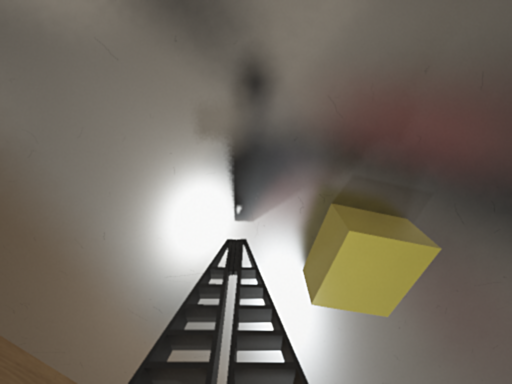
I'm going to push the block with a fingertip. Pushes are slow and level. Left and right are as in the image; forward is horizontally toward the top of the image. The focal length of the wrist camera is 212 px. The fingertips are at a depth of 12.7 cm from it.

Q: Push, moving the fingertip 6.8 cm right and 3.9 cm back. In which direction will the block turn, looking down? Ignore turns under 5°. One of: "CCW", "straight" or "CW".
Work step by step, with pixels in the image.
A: The push goes from (236, 241) to (338, 286).
In the image, it goes mostly right.
The center of mass is at (360, 261).
The push's line passes below the center of mass.
Pushing right, below the center of mass, turns it counterclockwise.
Answer: CCW

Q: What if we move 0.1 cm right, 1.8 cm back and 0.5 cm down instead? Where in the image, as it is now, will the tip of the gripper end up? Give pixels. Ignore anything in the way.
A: (239, 257)
